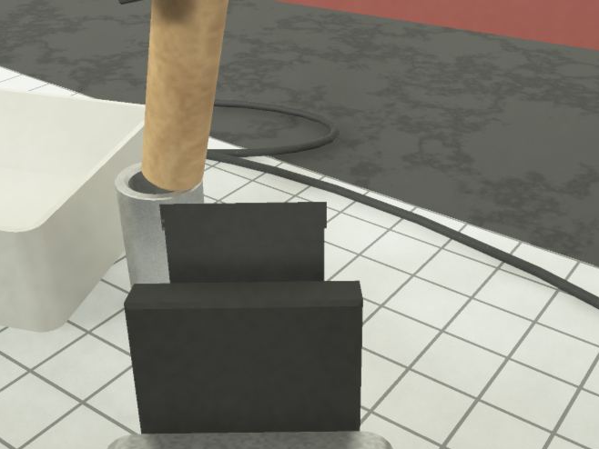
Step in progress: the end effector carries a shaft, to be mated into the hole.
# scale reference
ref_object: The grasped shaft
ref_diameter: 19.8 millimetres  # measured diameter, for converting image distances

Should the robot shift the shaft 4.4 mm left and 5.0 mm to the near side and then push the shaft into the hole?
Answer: Not yet. That move goes the wrong way. Swing the shaft's tail end 9° left and 11° to the far side, pivoting on its tip. Move the shaft 4.4 mm left and 5.0 mm to the far side. Then guide it straight in.
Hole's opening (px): x=158, y=178
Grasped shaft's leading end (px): x=172, y=175
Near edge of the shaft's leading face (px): x=173, y=191
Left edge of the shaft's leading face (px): x=147, y=174
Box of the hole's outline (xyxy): [128, 164, 189, 192]
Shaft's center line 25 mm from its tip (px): x=179, y=108
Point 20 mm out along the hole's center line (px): x=152, y=120
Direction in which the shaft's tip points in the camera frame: [-0.21, 0.66, 0.72]
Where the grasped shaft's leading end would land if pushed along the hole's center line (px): x=173, y=184
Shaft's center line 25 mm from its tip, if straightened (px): x=164, y=100
